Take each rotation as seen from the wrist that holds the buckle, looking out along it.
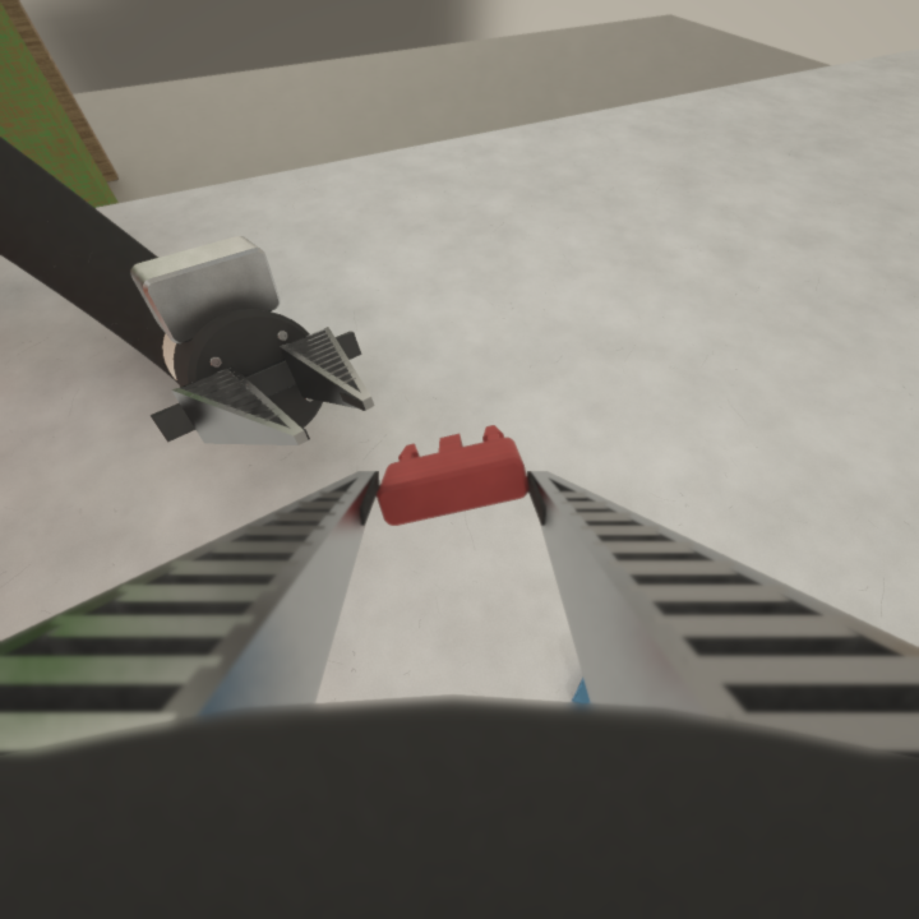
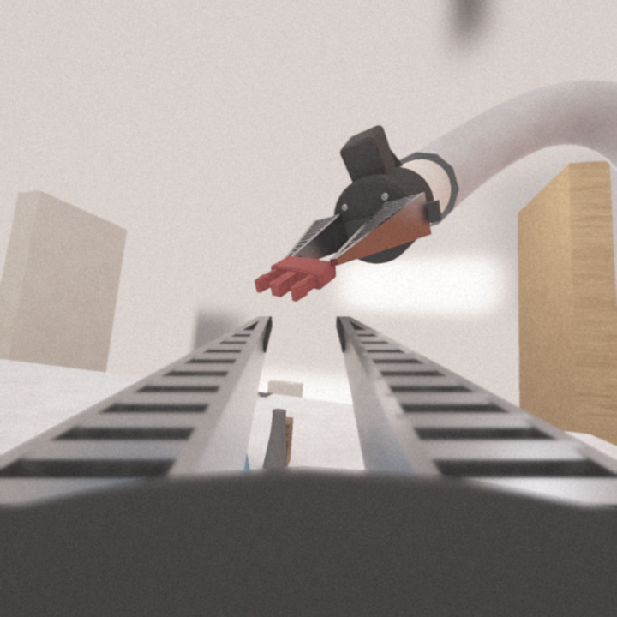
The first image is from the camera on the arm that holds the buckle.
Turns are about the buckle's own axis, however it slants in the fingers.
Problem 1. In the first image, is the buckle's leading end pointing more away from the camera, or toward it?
Away
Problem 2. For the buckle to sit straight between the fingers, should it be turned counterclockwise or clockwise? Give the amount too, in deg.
14° clockwise
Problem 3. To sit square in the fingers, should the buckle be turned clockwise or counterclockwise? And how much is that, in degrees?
14° clockwise
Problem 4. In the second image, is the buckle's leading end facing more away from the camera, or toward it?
Toward
